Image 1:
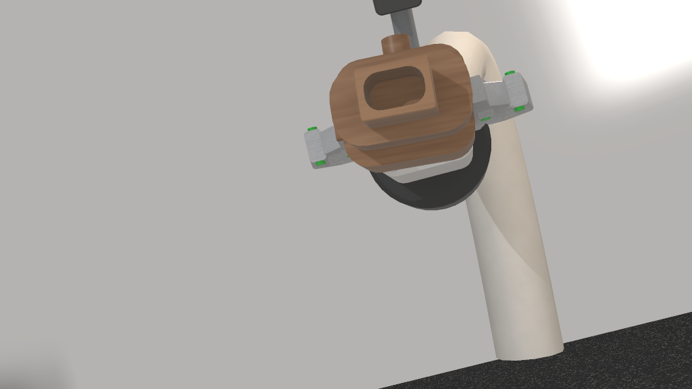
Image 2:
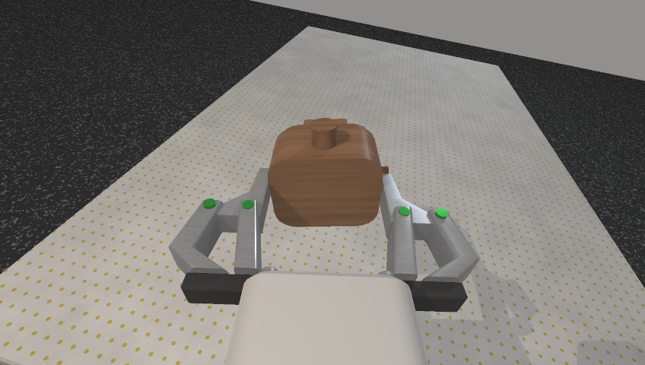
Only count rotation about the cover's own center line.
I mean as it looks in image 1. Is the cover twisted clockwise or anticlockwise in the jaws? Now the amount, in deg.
5° clockwise
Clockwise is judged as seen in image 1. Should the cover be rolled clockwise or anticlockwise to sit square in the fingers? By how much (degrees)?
5° anticlockwise
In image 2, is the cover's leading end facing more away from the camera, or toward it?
Away
